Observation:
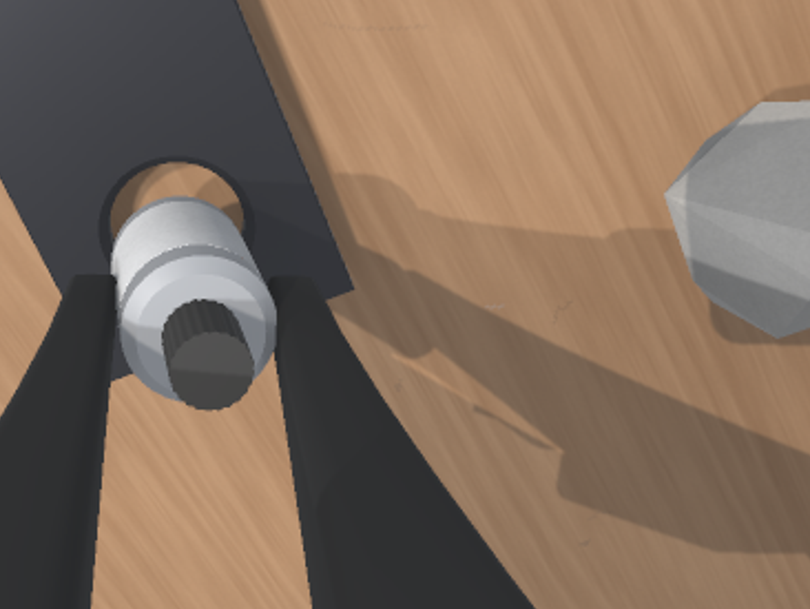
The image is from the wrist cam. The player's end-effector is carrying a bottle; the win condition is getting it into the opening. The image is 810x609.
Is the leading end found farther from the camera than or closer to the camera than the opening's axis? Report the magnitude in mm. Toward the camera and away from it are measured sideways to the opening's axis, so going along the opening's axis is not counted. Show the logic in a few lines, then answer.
Leading end at x=177, y=256, opening at x=176, y=230
Gap along the axis ≈ 11.2 mm
Pushed straight in, it lands at x=176, y=230
Its miss has a component of 0.1 px farther from the camera
Scale that way ≈ 5.25 px/mm
Offset = 0.1 / 5.25 = 0.0 mm
=> 0.0 mm

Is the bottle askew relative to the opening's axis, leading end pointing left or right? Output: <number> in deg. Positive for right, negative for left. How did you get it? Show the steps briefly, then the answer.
Leading end at x=177, y=256
30 mm back along its center line: x=197, y=322
If it were straight, that would be at x=178, y=343
The difference has a component of 19.2 px right
At about 7.05 px/mm, that's 19.2 / 7.05 = 2.7 mm
Its tail end leans asin(2.7 / 30) = 5° that way, so its leading end points left
=> -5

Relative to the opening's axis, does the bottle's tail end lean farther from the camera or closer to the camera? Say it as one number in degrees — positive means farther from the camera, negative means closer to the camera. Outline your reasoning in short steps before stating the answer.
Leading end at x=177, y=256
30 mm back along its center line: x=197, y=322
If it were straight, that would be at x=178, y=343
The difference has a component of 19.9 px closer to the camera
At about 6.24 px/mm, that's 19.9 / 6.24 = 3.2 mm
Its tail end leans asin(3.2 / 30) = 6° that way, so its leading end points farther from the camera
=> -6

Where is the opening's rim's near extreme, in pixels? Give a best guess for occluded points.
x=176, y=166

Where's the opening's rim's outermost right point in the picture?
x=244, y=229

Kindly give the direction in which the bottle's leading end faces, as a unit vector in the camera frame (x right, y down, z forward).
[-0.08, -0.30, 0.95]

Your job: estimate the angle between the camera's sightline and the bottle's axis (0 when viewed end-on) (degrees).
19

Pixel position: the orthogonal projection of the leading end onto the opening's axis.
x=177, y=256

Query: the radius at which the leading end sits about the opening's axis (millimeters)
0.0
